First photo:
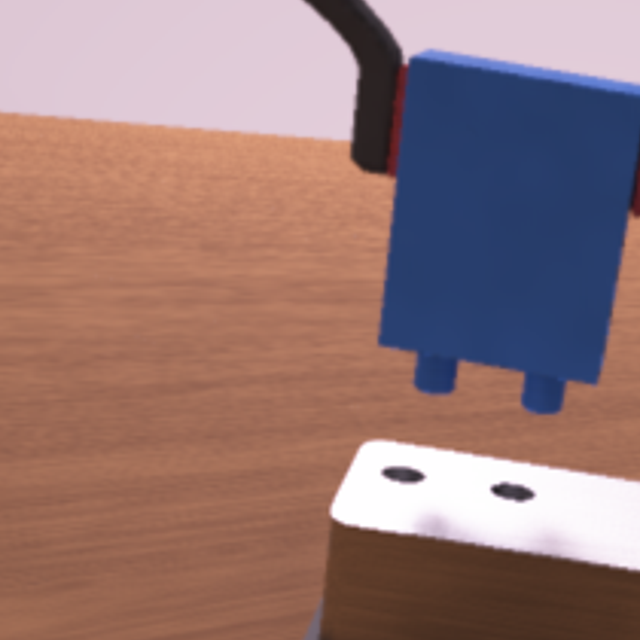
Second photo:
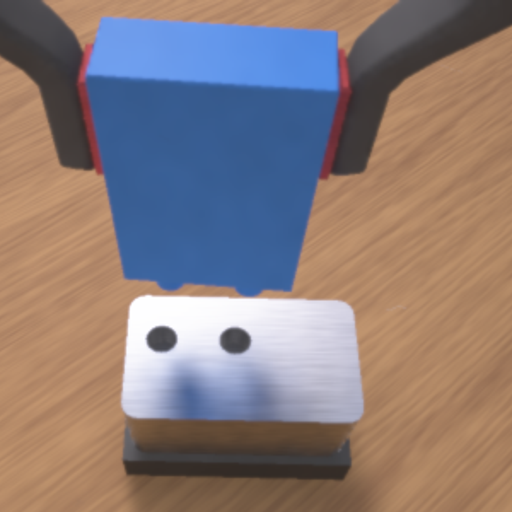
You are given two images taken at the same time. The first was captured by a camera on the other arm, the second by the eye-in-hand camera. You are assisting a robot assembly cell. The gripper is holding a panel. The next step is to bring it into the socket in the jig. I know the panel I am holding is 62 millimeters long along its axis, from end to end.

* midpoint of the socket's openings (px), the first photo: [457, 483]
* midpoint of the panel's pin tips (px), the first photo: [487, 398]
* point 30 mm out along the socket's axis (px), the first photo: [478, 335]
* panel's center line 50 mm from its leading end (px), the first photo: [524, 140]
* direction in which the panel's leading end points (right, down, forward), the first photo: [-0.15, 0.92, 0.37]
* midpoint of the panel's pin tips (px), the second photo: [209, 283]
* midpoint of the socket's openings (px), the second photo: [198, 339]
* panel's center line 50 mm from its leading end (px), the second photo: [213, 117]
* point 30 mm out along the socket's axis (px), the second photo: [197, 272]
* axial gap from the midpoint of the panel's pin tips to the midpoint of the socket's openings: 14.9 mm
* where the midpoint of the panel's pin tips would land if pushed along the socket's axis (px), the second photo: [209, 314]
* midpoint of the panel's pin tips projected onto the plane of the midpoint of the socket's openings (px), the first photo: [477, 468]

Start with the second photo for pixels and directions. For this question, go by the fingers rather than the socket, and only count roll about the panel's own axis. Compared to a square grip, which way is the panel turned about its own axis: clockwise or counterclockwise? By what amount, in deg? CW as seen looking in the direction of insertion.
clockwise, 4°

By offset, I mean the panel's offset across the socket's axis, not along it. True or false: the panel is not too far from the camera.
False

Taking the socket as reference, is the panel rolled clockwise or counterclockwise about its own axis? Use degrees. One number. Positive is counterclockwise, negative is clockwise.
-4

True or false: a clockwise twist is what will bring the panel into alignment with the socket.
False

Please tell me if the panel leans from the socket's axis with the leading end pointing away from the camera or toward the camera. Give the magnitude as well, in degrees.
0°

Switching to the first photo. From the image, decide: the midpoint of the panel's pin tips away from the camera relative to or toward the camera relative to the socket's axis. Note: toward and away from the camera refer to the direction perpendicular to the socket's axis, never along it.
away

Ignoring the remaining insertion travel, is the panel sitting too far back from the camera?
Yes.
